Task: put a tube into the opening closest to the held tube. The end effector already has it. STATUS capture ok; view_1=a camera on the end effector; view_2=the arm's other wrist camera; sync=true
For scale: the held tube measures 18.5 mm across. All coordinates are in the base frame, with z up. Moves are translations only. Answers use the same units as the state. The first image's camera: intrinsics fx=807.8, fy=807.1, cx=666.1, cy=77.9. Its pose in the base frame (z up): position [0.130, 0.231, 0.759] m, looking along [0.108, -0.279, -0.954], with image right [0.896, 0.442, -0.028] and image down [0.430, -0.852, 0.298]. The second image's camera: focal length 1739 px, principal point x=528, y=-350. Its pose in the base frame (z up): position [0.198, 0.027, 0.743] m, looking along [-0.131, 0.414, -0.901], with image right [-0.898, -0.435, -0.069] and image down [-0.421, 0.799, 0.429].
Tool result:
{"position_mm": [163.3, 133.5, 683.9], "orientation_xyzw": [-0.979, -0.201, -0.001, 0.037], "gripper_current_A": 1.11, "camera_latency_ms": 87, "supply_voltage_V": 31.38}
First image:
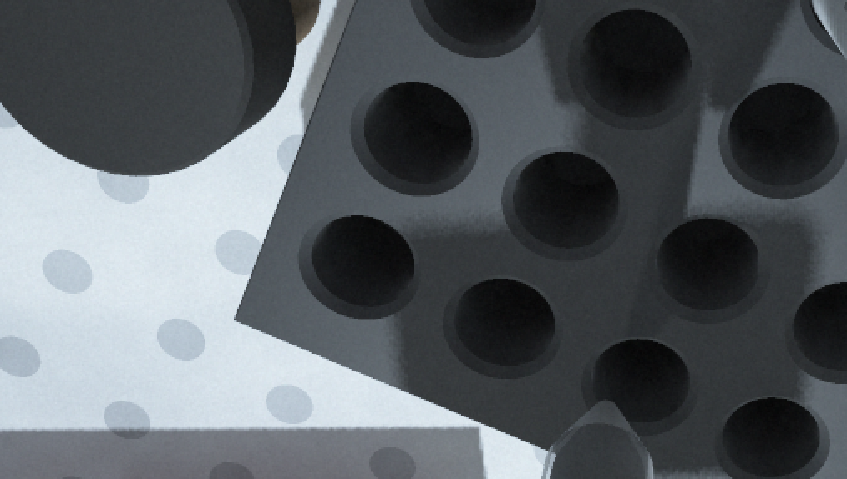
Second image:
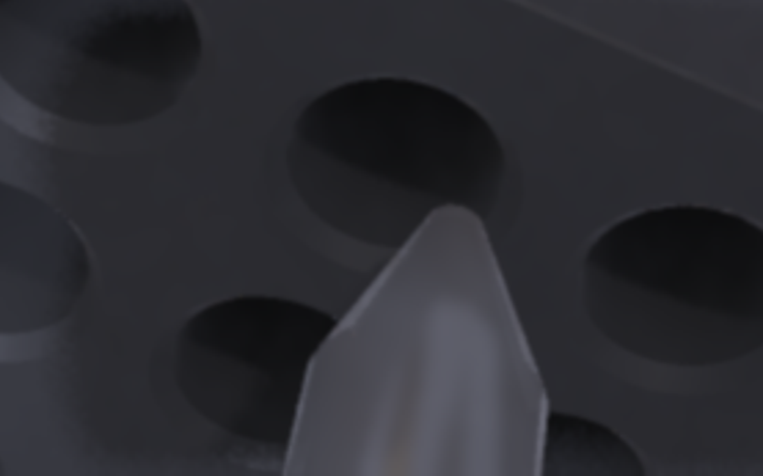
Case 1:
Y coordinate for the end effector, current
133.5 mm
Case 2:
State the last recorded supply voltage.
31.38 V
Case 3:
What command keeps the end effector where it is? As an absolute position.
[163.3, 133.5, 683.9]
